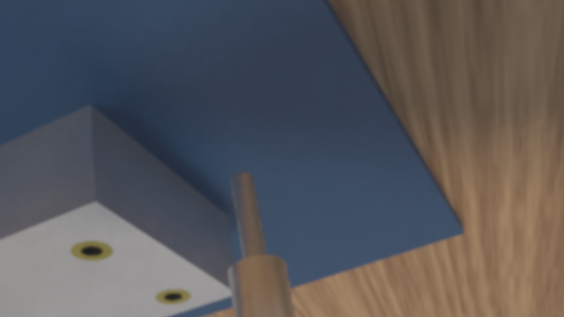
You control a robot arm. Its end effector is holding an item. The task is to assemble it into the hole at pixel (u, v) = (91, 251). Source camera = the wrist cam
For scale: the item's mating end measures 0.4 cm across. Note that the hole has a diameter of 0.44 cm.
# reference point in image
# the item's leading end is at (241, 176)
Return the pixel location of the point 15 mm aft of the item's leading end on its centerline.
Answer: (254, 253)

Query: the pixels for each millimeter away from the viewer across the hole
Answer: 2.4

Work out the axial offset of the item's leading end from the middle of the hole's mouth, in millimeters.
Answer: 3.1

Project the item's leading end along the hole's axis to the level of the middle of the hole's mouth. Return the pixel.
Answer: (239, 160)

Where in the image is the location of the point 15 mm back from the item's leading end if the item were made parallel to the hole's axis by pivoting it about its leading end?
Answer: (250, 253)

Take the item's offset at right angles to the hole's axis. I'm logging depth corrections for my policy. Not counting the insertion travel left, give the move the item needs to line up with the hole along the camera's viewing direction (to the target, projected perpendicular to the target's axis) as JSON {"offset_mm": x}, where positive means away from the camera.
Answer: {"offset_mm": 30.0}

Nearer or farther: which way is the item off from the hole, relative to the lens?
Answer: Nearer

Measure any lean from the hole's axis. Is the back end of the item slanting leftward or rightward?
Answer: It slants rightward.

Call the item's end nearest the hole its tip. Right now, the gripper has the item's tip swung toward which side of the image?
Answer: Left

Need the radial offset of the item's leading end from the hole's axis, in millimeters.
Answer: 41.4
